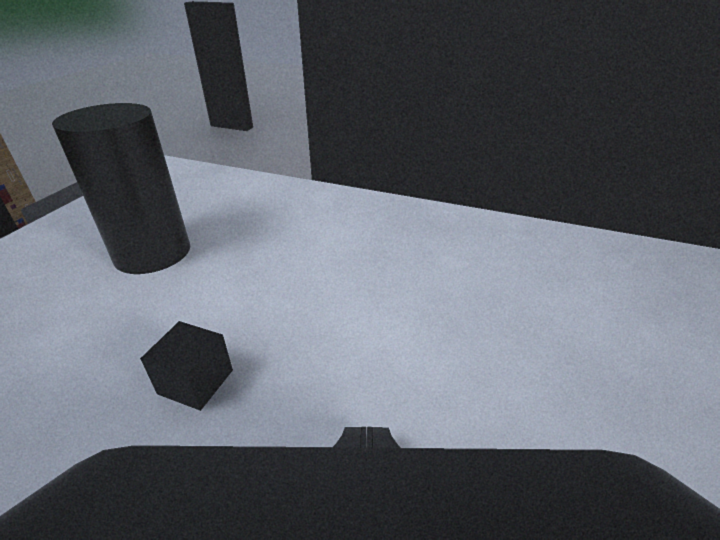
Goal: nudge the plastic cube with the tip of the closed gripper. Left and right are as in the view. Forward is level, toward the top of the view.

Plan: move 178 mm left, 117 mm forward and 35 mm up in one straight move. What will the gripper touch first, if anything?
The plastic cube

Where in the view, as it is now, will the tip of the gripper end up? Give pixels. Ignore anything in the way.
(36, 202)

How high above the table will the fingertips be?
43 mm
